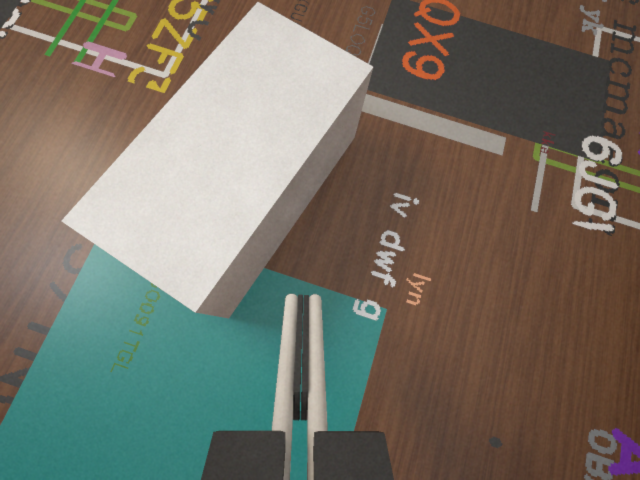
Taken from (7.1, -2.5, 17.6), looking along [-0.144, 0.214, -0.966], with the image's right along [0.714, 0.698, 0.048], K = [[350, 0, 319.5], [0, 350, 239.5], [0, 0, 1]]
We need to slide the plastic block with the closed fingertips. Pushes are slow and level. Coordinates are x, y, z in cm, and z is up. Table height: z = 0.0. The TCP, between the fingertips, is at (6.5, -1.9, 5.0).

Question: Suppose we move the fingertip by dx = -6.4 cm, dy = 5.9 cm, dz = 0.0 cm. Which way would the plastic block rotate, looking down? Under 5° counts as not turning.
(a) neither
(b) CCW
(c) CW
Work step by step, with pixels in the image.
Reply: The push goes from (303, 307) to (295, 95).
In the image, it goes mostly up.
The center of mass is at (242, 169). Projected to the push's height, it's at (233, 144).
The push's line passes right of the center of mass.
Pushing up, right of the center of mass, turns it counterclockwise.
Answer: b
